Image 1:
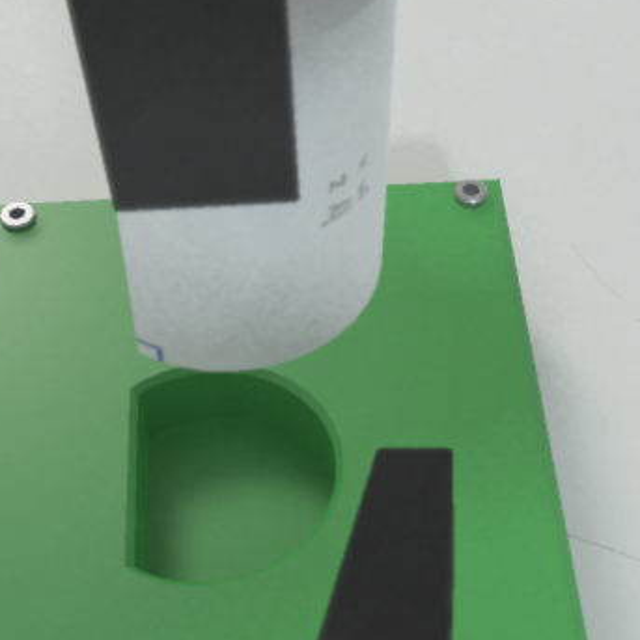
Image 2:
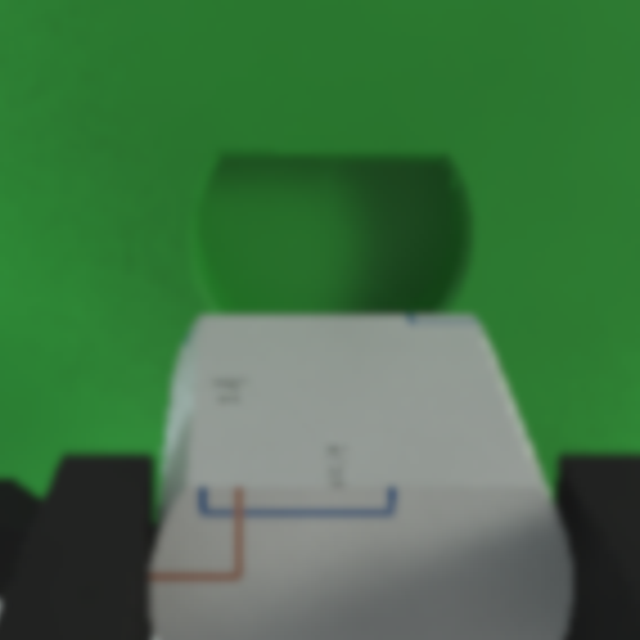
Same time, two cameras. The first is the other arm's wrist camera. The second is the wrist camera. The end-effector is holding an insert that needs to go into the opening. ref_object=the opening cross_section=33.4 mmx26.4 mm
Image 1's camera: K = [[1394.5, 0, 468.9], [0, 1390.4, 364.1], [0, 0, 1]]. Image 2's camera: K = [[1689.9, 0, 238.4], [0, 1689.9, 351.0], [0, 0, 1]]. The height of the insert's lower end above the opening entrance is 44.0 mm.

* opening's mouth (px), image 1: (209, 467)
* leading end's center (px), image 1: (229, 250)
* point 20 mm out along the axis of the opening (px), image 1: (193, 376)
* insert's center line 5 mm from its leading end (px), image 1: (227, 218)
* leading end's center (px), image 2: (335, 404)
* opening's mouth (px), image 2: (330, 238)
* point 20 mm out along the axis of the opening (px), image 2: (339, 280)
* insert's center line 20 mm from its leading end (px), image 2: (346, 487)
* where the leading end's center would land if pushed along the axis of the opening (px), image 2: (315, 287)
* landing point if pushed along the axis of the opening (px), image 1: (257, 474)
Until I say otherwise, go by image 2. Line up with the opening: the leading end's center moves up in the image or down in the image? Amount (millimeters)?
6.3 mm up
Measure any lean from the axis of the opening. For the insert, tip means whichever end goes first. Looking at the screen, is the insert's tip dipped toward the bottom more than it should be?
No
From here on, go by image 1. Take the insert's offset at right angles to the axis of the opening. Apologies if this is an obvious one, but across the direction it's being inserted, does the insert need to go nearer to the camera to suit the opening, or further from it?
further
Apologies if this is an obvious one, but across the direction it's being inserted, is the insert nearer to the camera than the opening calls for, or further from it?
nearer
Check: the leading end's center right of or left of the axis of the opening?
right
